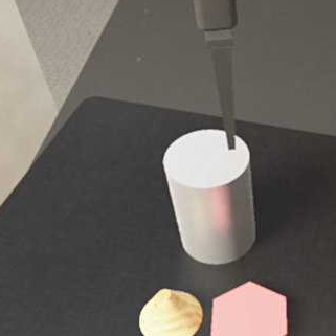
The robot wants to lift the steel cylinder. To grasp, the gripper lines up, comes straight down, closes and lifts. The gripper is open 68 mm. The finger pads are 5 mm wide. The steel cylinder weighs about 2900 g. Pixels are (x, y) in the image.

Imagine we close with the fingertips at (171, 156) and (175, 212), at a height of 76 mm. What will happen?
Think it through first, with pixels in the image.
Way in: clear.
The fingers overlap it by 23 mm from their tips.
They meet a corner or a slope.
That's too steep for friction to hold.
Answer: It slips out as the fingers close.
